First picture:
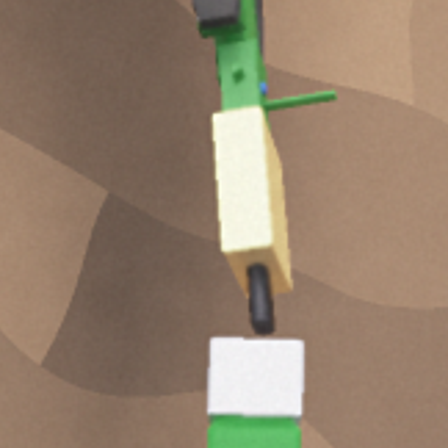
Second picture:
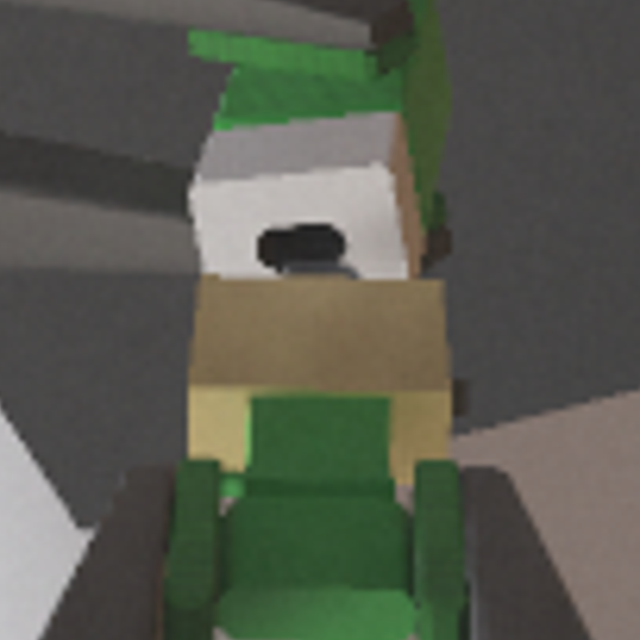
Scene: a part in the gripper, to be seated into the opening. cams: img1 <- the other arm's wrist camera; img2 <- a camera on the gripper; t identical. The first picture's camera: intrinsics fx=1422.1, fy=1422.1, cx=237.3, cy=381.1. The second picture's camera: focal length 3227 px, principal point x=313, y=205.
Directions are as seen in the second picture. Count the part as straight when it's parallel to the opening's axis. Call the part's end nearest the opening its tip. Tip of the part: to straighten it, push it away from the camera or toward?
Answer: Toward
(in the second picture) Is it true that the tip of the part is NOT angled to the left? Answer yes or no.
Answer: no
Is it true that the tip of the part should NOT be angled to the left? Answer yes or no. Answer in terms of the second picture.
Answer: yes
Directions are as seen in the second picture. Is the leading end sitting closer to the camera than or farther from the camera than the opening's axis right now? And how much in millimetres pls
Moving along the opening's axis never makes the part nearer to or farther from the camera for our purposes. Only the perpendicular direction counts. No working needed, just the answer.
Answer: 0.1 mm farther
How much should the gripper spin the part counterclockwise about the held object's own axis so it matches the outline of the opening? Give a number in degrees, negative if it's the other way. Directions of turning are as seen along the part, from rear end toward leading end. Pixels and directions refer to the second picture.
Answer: 11
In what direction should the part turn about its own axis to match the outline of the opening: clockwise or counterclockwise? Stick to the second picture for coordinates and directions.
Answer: Counterclockwise
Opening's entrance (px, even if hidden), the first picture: x=256, y=353
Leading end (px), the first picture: x=263, y=327
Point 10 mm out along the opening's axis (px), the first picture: x=258, y=261
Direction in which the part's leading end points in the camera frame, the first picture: [0.07, 0.94, -0.34]
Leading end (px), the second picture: x=320, y=279
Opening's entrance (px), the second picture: x=301, y=247
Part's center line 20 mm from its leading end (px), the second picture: x=318, y=417
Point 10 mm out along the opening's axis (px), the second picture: x=279, y=328
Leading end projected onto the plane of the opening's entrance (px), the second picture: x=326, y=255
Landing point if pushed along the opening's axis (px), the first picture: x=262, y=356
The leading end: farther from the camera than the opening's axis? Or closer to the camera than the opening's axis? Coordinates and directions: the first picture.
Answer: Farther
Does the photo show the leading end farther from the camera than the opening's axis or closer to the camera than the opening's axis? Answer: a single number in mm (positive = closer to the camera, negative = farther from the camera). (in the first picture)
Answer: -1.3
